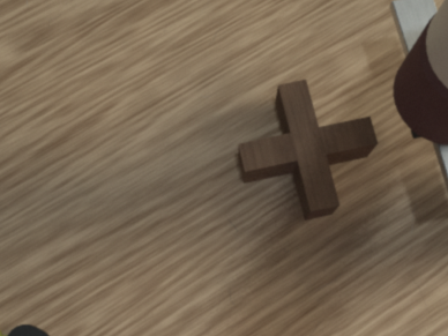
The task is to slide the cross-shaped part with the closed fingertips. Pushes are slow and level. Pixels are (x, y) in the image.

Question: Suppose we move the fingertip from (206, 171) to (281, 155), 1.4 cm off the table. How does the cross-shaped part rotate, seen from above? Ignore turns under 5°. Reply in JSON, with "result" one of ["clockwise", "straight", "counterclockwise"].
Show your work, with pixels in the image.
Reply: In the image, it goes mostly right.
The center of mass is at (305, 150).
The push's line passes through the center of mass.
Pushing right, through the center of mass, slides it with almost no turn.
Answer: {"result": "straight"}
